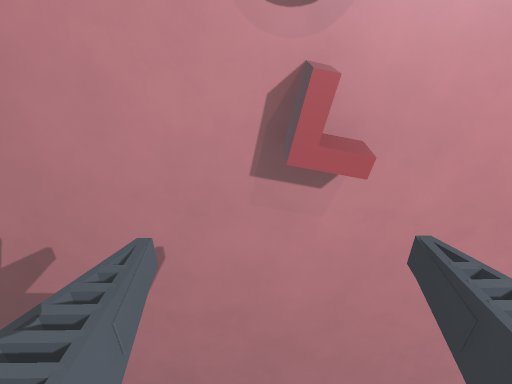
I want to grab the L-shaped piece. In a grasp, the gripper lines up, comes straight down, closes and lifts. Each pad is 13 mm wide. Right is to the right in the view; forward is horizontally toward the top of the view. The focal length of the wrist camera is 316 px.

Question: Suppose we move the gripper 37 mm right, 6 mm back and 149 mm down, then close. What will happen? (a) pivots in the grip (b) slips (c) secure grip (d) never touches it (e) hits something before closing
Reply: c

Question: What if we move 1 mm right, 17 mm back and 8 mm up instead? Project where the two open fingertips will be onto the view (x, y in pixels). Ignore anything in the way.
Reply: [160, 300] and [411, 298]
